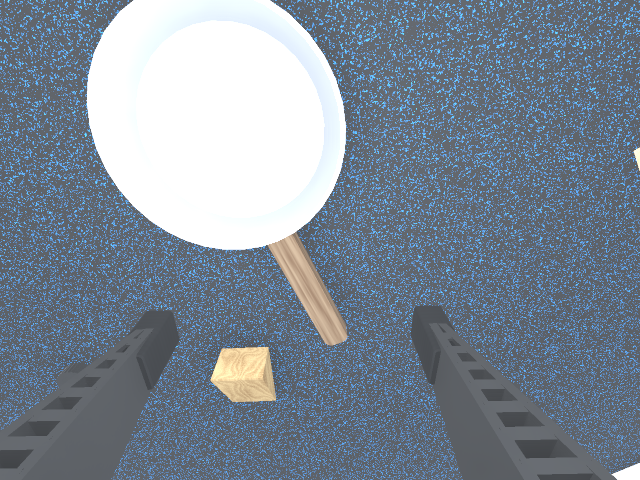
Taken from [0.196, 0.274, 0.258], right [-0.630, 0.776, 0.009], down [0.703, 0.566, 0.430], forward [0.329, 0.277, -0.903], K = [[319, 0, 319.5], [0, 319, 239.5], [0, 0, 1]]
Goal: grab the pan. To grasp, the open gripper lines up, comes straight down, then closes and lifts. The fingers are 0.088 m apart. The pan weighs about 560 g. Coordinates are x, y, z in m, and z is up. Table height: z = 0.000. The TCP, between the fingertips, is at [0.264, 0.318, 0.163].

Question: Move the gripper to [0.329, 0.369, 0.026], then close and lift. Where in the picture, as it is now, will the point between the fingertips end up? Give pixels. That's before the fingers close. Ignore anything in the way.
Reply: [305, 294]

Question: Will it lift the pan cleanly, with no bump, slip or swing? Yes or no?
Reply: No

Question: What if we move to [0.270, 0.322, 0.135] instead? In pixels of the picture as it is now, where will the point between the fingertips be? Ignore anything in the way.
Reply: [296, 296]

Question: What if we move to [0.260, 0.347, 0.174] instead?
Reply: [362, 376]

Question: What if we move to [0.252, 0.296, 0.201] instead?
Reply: [238, 355]
